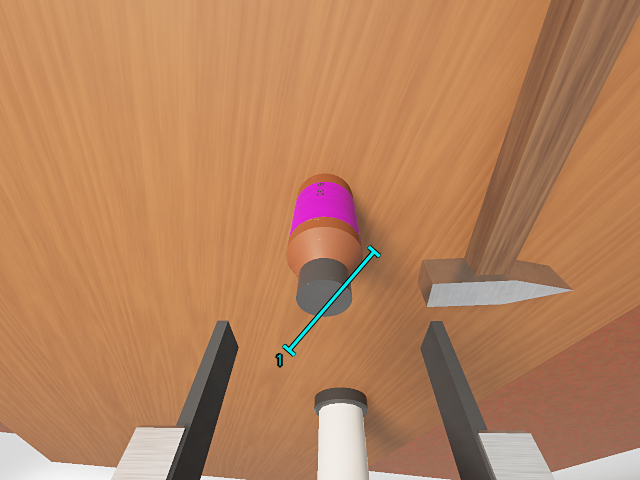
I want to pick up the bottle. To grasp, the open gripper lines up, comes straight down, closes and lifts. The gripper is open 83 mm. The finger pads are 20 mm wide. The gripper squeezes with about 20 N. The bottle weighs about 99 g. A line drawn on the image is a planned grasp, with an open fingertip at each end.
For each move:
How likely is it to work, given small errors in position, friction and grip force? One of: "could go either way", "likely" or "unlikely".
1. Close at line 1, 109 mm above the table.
unlikely
